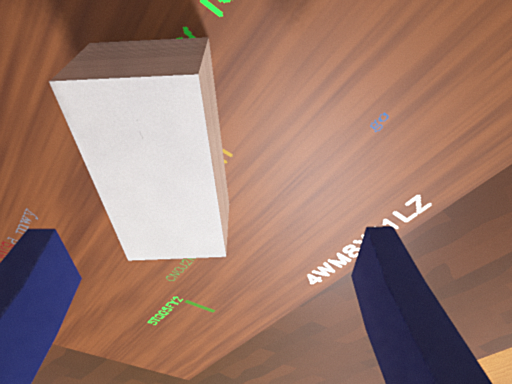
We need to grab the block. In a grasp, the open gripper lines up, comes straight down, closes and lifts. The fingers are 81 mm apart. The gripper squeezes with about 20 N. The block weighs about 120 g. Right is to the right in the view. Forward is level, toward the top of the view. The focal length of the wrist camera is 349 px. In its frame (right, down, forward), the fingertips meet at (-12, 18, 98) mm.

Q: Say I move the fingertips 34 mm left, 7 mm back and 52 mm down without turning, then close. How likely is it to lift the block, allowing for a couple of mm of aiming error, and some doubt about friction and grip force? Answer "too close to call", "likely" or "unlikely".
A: likely
